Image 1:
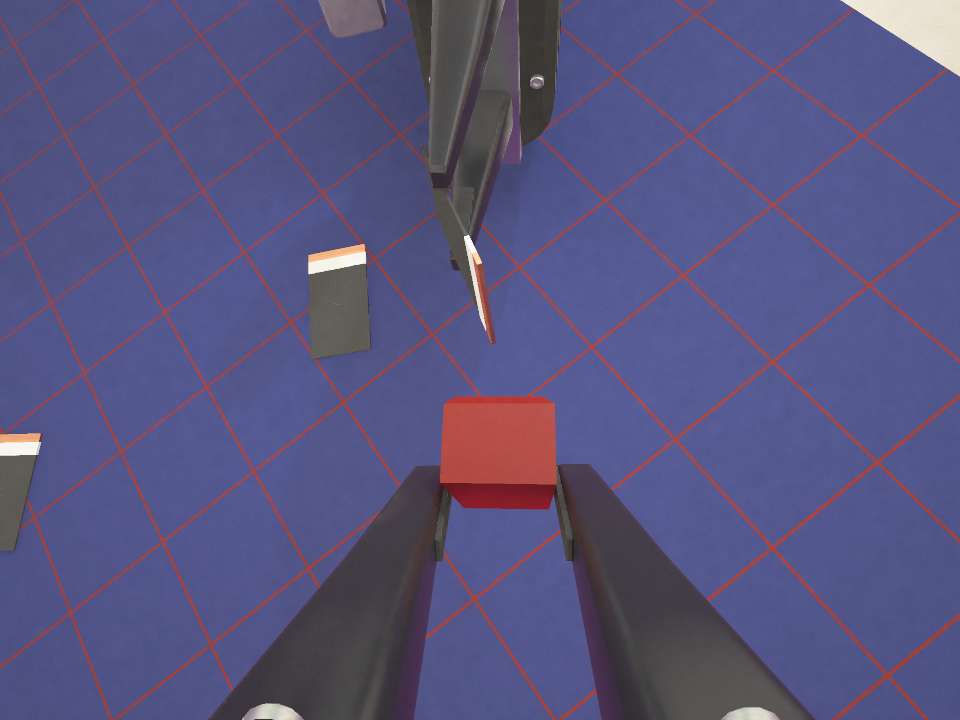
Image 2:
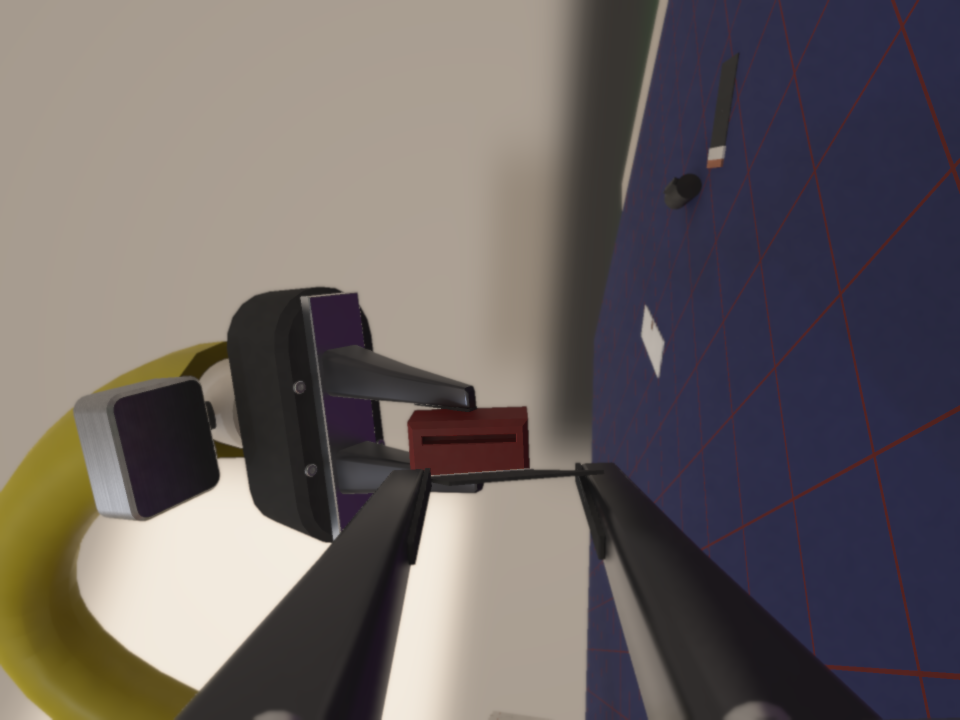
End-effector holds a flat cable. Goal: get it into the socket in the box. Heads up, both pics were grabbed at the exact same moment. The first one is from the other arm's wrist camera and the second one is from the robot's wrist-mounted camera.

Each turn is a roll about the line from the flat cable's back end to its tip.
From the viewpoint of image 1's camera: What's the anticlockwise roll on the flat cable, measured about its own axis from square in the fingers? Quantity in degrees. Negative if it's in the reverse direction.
-2
